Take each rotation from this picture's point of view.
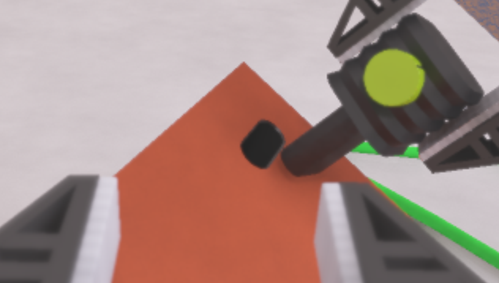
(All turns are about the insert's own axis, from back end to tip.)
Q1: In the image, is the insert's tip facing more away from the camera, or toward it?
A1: away
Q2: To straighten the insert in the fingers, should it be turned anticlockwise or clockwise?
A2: anticlockwise
